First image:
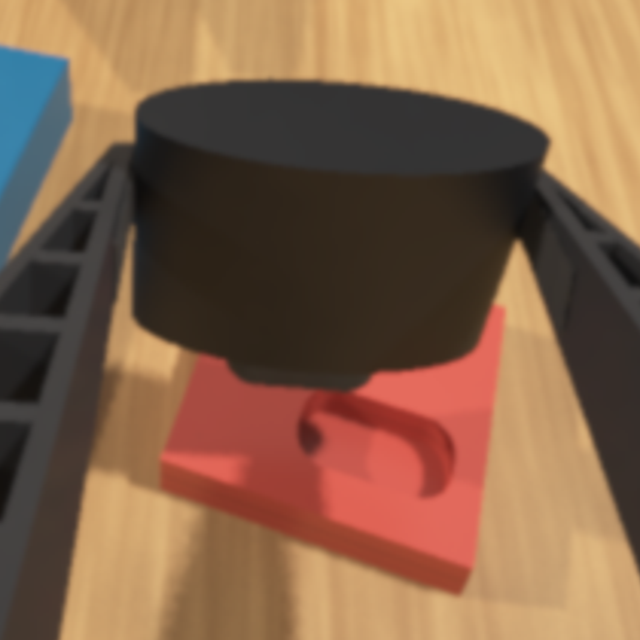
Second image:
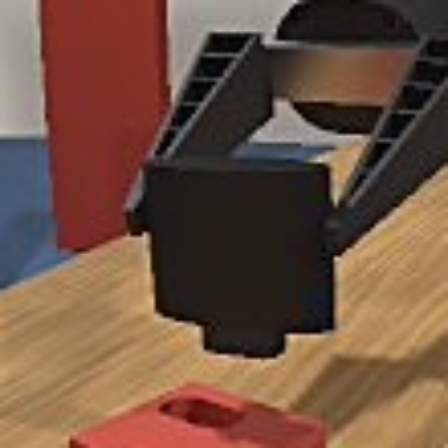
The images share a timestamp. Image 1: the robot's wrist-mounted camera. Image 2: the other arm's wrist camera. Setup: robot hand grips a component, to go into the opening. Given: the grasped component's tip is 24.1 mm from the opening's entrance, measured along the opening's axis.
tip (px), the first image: (298, 357)
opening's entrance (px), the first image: (375, 441)
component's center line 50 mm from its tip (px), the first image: (336, 151)
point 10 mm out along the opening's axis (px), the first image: (383, 413)
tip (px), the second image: (244, 348)
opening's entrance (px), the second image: (201, 412)
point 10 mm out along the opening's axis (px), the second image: (199, 383)
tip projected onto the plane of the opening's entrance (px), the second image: (247, 422)
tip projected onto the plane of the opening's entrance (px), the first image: (285, 428)
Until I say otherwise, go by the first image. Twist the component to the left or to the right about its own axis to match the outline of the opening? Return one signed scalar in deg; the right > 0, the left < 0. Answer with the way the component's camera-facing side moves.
-15
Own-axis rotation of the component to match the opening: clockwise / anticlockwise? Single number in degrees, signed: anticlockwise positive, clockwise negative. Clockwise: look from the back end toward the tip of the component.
-15
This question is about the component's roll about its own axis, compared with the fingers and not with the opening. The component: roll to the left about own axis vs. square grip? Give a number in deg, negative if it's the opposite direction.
0
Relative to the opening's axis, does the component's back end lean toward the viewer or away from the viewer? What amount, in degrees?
away, 3°
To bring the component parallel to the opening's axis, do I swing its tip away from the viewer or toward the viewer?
away
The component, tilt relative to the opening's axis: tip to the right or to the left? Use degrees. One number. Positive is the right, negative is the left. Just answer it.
0
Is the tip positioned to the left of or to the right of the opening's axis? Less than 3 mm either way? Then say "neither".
left
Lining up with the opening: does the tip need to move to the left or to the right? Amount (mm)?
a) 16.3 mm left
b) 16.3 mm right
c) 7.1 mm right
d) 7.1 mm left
b
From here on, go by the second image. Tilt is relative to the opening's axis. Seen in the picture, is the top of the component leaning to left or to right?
left
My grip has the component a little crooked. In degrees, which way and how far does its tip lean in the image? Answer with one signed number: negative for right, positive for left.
-2°
